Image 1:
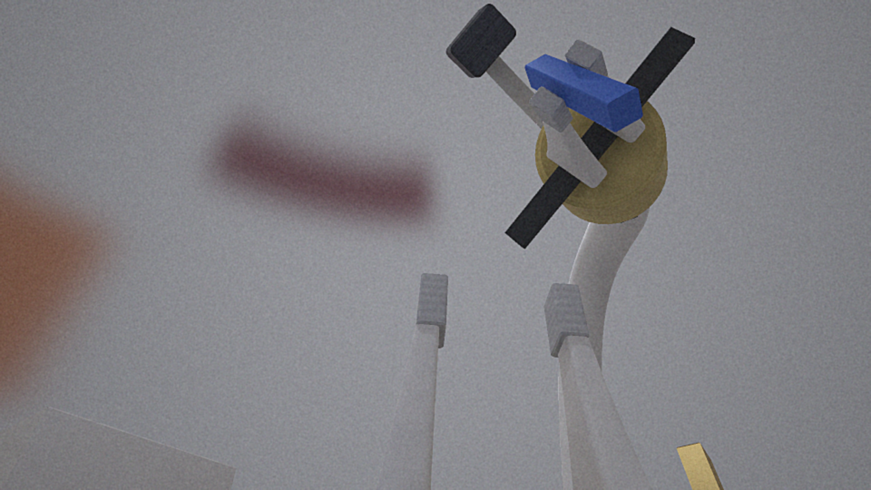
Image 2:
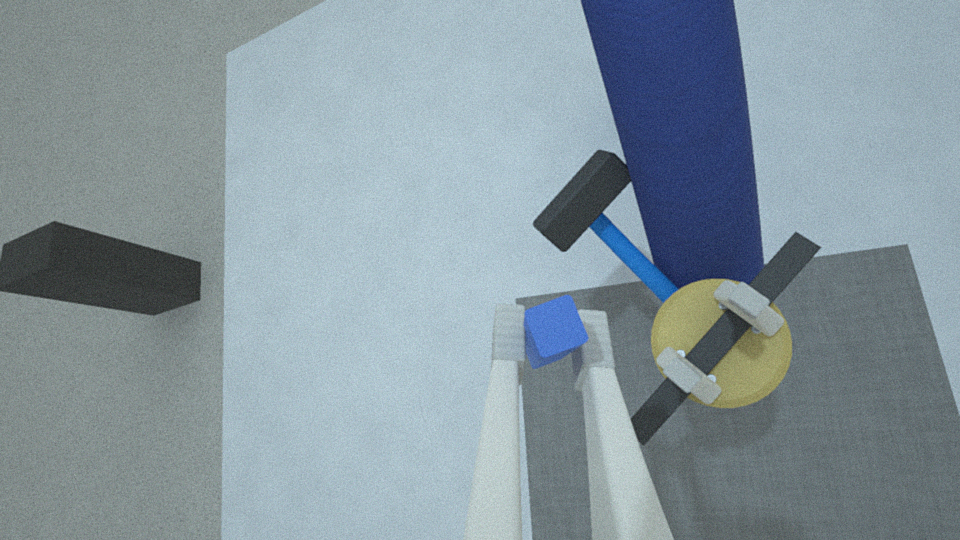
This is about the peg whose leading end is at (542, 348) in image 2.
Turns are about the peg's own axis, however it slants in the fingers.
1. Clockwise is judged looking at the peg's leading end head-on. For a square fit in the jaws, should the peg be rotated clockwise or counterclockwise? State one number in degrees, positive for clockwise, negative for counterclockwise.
-24
